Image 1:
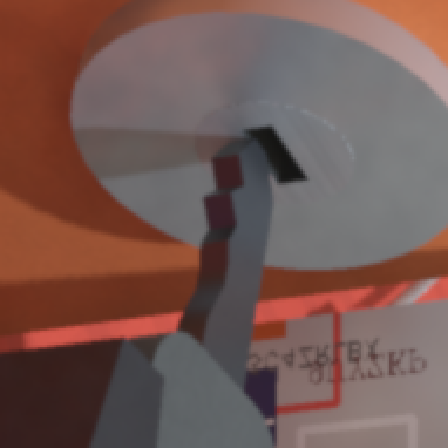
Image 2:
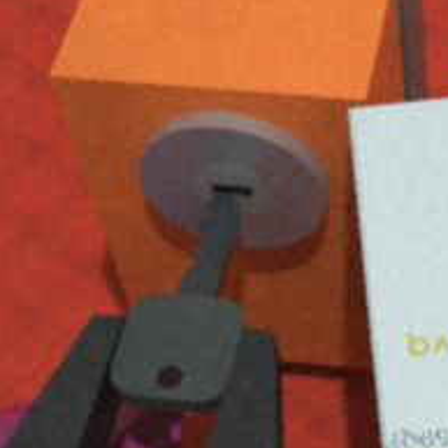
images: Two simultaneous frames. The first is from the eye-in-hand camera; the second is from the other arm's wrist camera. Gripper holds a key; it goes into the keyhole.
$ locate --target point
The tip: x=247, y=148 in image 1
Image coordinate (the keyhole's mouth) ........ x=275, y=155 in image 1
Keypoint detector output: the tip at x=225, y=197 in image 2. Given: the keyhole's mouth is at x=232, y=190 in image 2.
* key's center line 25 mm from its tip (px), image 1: x=198, y=425
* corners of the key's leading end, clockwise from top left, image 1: x=227, y=143, x=255, y=138, x=266, y=154, x=239, y=158
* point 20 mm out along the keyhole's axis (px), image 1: x=239, y=371
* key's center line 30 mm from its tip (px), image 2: x=181, y=350
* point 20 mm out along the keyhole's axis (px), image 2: x=203, y=290
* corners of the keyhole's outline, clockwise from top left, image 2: x=210, y=183, x=251, y=187, x=253, y=197, x=213, y=194
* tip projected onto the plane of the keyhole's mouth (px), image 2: x=225, y=196
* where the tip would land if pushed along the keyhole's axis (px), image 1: x=247, y=147
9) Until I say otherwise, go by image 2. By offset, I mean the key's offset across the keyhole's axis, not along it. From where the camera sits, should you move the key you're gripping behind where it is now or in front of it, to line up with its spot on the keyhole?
In front
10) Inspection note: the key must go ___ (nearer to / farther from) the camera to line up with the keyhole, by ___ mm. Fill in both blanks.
Nearer to, 2 mm
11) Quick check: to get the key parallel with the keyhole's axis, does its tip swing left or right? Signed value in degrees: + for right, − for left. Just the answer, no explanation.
0
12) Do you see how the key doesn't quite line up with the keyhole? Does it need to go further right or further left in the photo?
It needs to go further right.
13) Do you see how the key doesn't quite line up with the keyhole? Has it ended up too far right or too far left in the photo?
It's ended up too far left.
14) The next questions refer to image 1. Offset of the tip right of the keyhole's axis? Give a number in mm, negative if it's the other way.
-2
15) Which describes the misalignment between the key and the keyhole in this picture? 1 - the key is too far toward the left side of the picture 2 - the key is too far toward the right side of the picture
1
